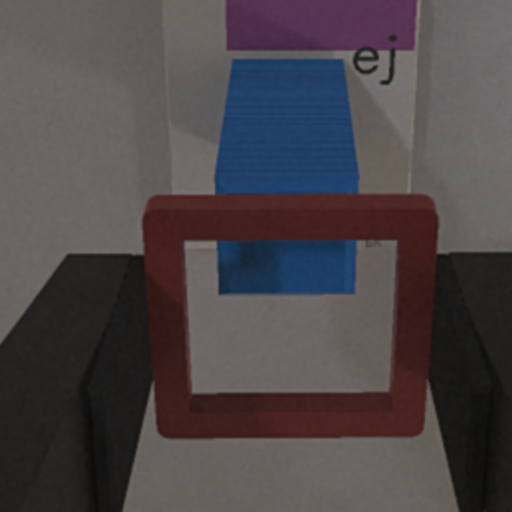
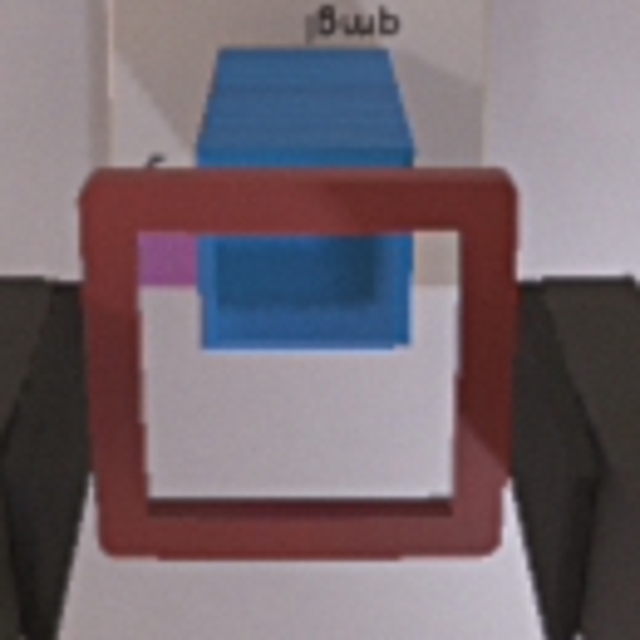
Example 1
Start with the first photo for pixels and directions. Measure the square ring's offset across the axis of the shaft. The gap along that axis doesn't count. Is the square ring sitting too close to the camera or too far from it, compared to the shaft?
Too close
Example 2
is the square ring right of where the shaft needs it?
yes
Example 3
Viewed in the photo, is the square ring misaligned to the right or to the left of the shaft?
Right
